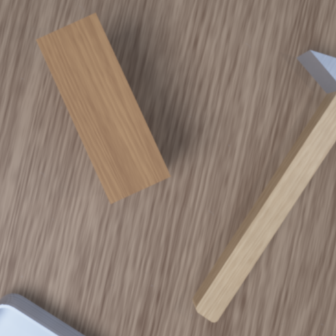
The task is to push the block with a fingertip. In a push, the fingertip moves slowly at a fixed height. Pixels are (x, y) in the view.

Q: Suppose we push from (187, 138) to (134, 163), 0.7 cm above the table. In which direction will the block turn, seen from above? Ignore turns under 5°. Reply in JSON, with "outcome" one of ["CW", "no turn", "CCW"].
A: {"outcome": "CW"}
